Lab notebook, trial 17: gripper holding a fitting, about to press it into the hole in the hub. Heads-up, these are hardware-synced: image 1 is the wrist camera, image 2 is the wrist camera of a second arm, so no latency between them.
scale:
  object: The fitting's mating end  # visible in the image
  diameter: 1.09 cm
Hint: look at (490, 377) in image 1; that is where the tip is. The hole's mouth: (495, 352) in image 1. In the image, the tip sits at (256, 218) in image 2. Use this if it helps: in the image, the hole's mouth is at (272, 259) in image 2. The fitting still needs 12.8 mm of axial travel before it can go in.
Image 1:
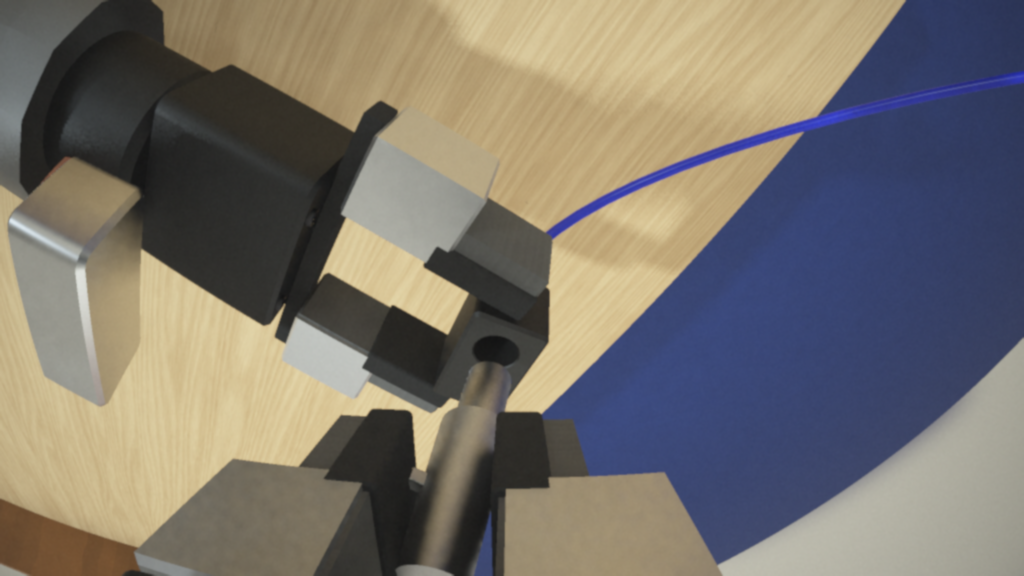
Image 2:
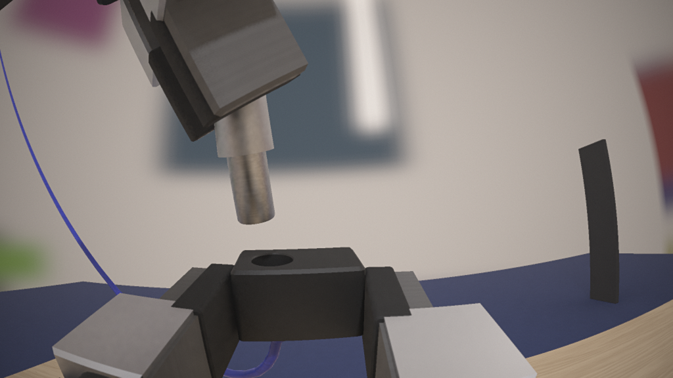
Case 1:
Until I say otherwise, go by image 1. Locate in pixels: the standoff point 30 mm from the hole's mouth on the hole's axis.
(483, 444)
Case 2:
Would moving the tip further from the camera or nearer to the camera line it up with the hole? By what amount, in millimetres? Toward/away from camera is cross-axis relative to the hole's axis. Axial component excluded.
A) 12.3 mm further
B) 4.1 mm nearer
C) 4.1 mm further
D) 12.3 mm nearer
C
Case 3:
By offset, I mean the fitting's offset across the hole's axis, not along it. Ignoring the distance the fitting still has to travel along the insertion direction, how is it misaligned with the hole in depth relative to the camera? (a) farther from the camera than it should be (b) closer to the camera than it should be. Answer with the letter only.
b
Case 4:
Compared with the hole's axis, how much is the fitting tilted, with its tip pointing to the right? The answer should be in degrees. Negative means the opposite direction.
5
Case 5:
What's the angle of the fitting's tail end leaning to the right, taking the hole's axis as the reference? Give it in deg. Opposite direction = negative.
-5
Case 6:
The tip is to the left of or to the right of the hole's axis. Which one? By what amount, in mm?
0.6 mm left
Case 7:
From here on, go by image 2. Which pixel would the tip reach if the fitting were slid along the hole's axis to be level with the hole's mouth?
(259, 261)
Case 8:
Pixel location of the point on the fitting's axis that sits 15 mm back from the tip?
(248, 166)
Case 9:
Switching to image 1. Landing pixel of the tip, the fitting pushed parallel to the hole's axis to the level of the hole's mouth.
(495, 342)
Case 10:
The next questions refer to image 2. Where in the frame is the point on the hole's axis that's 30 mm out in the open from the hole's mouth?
(268, 156)
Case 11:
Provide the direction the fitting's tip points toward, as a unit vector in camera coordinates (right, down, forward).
[0.10, 0.96, 0.24]
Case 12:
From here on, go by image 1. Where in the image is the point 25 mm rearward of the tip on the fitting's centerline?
(469, 451)
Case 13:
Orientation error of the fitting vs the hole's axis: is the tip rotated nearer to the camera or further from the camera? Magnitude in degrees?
8 degrees further
